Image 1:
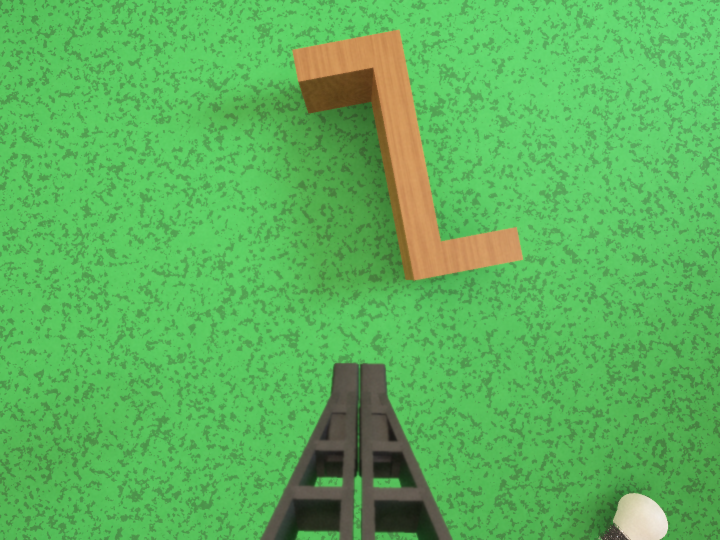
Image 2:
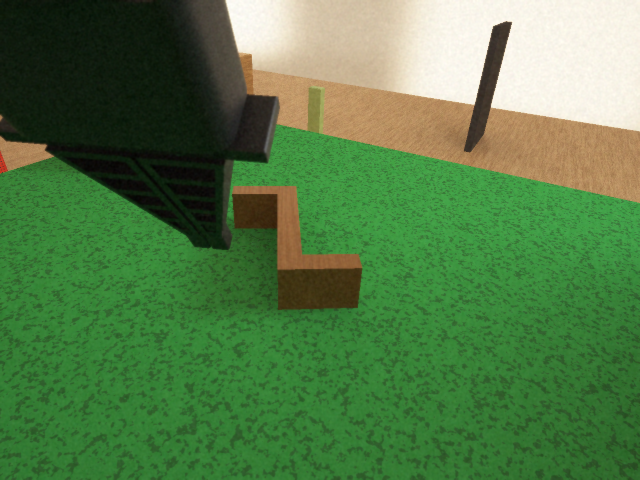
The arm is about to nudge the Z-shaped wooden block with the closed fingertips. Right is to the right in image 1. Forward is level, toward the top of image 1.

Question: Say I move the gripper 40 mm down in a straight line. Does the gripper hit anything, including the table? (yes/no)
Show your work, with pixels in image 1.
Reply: Path of the gripper's tip: [359, 371] to [359, 348]
Height above the table: 72 mm to 32 mm
Nothing is in the way.
Answer: no
